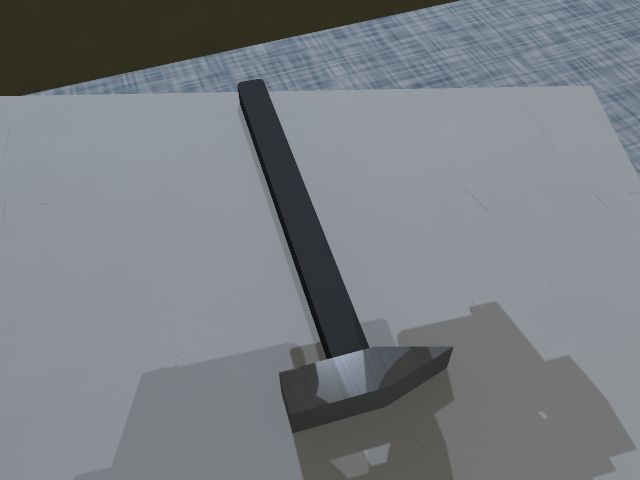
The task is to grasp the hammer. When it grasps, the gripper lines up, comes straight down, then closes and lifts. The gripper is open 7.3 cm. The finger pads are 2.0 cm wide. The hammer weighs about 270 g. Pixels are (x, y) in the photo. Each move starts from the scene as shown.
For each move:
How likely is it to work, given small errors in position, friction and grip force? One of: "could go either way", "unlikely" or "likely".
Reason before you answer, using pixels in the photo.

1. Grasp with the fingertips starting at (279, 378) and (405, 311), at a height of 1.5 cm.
Way in: a finger hits the hammer at (288, 389).
Answer: unlikely

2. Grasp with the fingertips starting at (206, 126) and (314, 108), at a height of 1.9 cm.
Way in: clear.
Between the pads: nothing. They close 0.3 cm short of it.
Answer: unlikely
